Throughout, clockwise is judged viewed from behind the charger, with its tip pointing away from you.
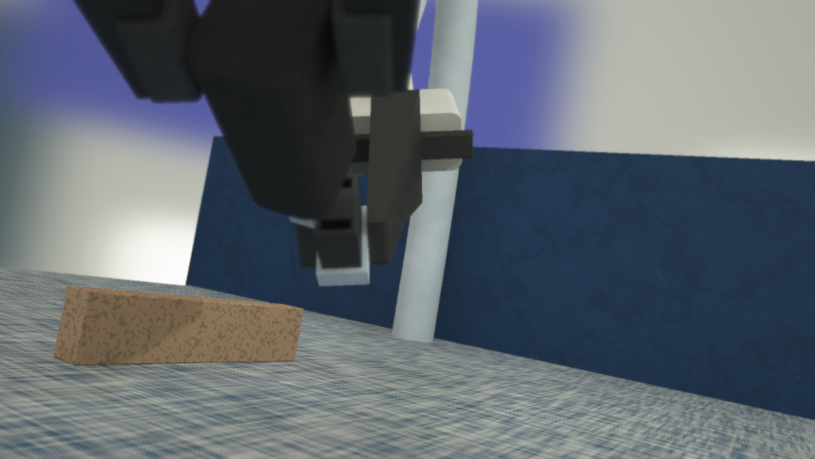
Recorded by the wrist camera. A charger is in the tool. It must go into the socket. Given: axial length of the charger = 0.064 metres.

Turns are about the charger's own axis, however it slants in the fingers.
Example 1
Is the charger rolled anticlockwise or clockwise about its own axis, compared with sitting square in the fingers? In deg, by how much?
clockwise, 20 deg

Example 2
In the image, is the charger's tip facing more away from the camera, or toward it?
away
